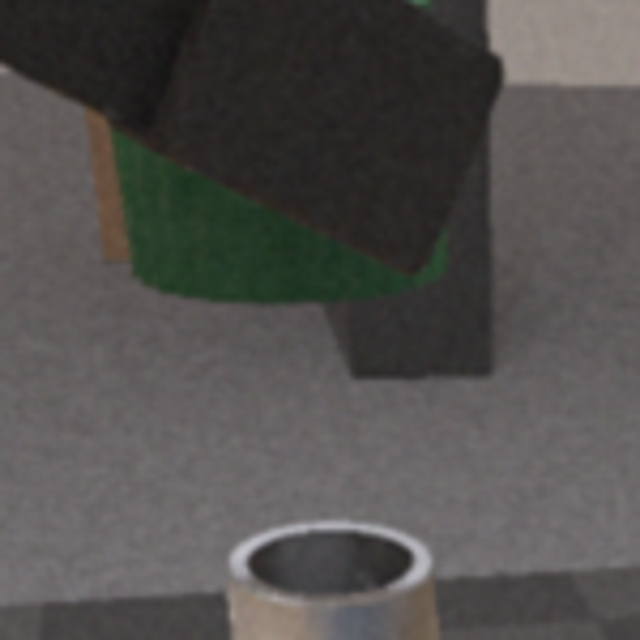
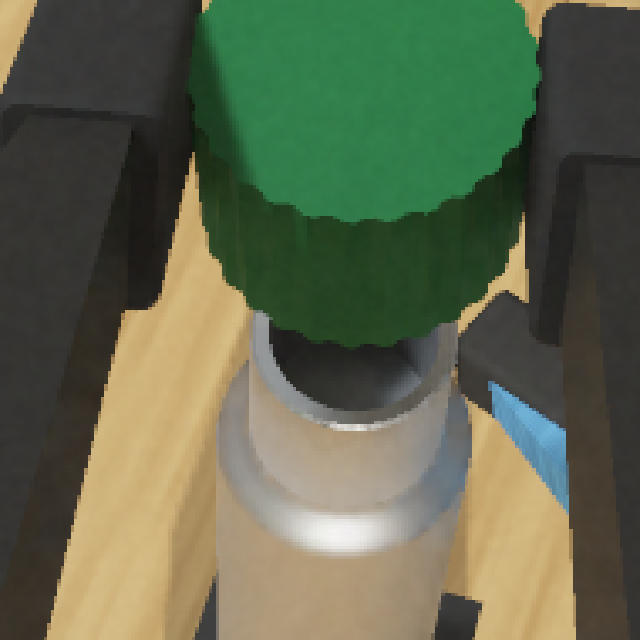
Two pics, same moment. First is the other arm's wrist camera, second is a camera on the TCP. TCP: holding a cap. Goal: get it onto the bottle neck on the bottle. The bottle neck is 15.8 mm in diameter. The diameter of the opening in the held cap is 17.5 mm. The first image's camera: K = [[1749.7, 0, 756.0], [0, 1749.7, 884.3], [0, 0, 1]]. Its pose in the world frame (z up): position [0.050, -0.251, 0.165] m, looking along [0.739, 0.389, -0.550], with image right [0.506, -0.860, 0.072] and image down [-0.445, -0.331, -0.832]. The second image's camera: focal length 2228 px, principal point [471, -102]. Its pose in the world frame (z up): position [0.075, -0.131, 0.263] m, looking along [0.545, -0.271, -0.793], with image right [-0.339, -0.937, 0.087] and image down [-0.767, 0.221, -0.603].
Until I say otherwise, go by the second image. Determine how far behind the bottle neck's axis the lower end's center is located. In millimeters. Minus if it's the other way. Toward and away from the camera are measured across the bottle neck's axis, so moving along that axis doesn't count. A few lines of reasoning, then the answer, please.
The second image: lower end at [362, 198], bottle neck at [355, 331]
The first image: lower end at [293, 266], bottle neck at [331, 560]
Let g be the gap along the axis, d the offset away from the second image's camera, and s the offset to the right in the second image
s ≈ -0.4 mm
In the second image it looks 8.7 mm out along the axis: 0.44 g + 0.9 d = 8.7
In the first image it looks 20.4 mm out along the axis: 0.92 g + 0.16 d - 0.36 s = 20.4
Solving: g = 22.2 mm, d = -1.2 mm
Answer: -1.2
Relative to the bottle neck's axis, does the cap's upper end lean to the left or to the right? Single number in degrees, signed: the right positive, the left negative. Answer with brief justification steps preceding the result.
Lower end at [362, 198]
10 mm back along its center line: [363, 123]
If it were straight, that would be at [370, 120]
The difference has a component of 6.9 px to the left
At about 15.72 px/mm, that's 6.9 / 15.72 = 0.4 mm
Its upper end leans asin(0.4 / 10) = 2° that way, so its lower end points to the right
Answer: -2
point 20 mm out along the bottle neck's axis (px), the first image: [314, 299]
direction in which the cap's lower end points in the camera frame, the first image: [-0.03, 0.85, 0.53]
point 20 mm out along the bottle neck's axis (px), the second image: [368, 199]
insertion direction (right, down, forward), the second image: [-0.09, 0.60, 0.79]
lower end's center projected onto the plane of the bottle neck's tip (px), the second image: [348, 345]
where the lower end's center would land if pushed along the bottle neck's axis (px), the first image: [314, 561]
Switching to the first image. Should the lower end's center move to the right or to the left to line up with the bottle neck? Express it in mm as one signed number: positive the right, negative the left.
1.3
